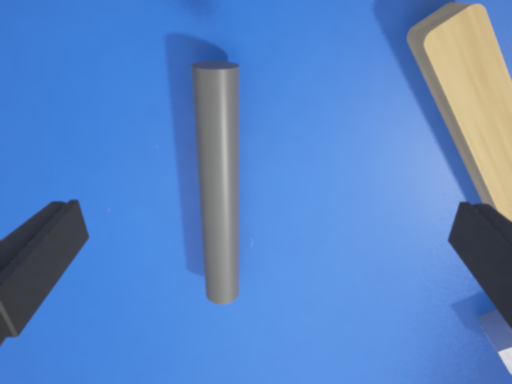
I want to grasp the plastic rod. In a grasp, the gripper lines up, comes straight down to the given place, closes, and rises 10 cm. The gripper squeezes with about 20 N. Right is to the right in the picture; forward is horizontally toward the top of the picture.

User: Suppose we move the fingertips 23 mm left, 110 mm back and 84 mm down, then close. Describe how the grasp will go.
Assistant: It's held firmly, and lifts cleanly.
